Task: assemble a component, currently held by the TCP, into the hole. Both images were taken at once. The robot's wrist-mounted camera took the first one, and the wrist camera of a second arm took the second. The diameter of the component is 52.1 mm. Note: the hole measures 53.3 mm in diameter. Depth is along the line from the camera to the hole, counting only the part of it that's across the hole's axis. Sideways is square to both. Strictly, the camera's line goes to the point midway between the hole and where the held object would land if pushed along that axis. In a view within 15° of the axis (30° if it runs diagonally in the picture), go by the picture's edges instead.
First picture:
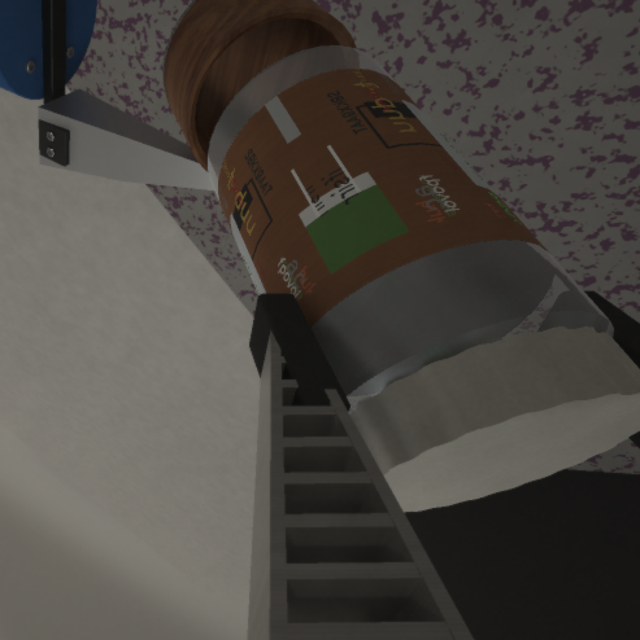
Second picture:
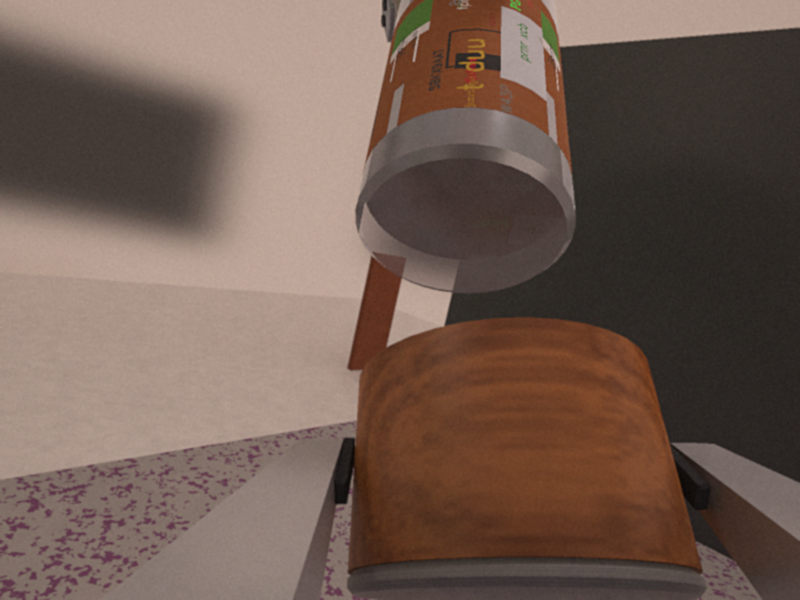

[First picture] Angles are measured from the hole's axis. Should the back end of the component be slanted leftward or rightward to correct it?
It should be slanted rightward.

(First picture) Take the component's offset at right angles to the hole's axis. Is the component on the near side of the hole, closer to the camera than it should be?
Yes

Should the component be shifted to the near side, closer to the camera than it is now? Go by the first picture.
No

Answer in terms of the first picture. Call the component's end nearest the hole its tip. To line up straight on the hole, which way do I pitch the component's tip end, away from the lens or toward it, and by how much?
Away from the lens, 4°

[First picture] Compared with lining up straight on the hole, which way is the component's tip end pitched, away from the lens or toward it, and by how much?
Toward the lens, 4°

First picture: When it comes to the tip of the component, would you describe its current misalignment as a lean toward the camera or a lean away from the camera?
Toward
